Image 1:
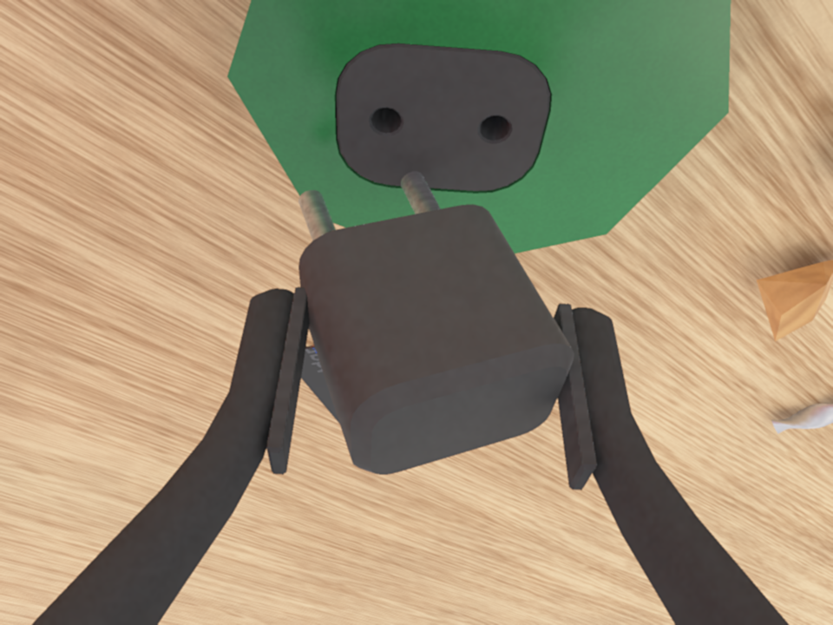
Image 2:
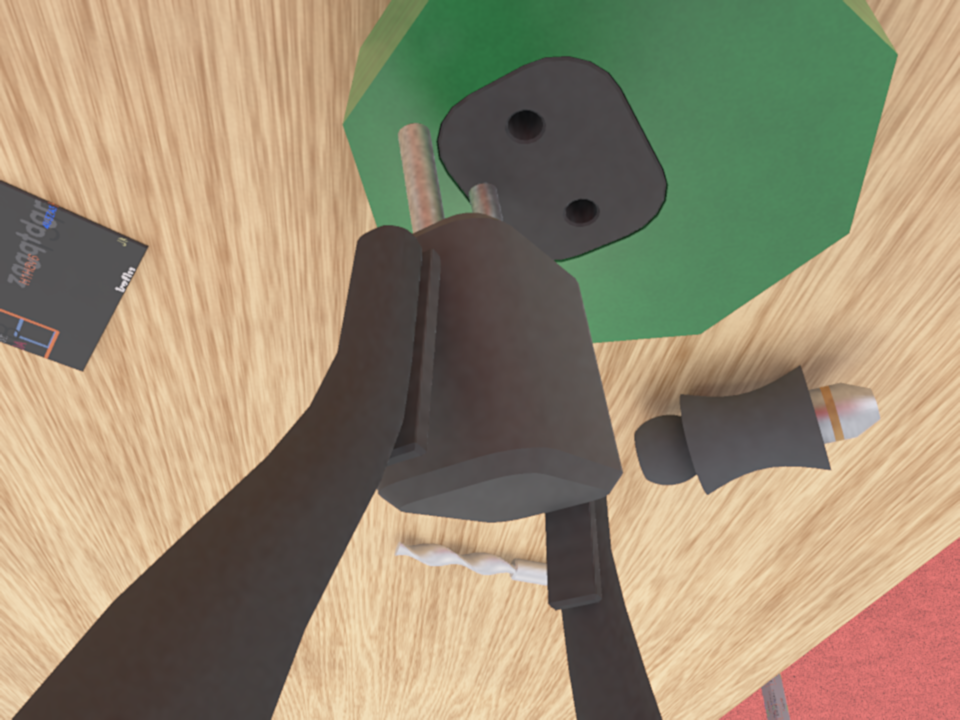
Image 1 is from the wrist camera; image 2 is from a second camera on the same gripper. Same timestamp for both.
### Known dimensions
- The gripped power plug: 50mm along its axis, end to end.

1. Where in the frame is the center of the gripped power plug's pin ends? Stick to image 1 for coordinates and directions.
(361, 188)
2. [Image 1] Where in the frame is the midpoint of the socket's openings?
(440, 125)
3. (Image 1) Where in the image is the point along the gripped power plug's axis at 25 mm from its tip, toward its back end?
(407, 289)
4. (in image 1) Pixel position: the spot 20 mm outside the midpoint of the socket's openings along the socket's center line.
(440, 202)
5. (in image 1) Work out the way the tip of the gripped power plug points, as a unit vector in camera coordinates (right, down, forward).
[-0.34, -0.74, 0.58]
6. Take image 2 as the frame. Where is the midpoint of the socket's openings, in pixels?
(554, 172)
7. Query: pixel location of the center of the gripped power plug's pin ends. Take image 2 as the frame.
(450, 161)
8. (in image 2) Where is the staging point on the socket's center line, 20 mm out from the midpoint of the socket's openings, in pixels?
(560, 261)
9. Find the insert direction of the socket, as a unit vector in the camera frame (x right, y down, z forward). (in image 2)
[0.02, -0.77, 0.64]
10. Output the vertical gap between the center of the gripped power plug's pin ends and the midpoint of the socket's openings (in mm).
5.7
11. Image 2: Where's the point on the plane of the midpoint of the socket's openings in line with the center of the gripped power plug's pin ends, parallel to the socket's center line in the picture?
(451, 138)
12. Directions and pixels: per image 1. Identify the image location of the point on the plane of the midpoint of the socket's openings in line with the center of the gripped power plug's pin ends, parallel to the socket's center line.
(363, 168)
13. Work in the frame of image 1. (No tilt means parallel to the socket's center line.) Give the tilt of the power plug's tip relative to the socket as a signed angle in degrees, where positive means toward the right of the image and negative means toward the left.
-21°
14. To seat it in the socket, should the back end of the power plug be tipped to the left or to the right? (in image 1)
left
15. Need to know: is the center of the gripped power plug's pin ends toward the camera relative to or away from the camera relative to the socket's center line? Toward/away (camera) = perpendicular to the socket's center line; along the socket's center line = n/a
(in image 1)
Away
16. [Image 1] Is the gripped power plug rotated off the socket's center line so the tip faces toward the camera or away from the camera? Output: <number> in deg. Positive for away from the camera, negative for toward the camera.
0
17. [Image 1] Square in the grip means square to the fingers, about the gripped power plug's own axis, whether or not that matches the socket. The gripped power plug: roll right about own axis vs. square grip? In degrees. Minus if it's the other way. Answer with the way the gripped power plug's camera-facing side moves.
0
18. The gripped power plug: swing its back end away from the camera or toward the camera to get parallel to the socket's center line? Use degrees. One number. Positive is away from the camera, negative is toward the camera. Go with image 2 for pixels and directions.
-19
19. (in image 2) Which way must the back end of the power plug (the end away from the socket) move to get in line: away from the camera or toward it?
Toward it
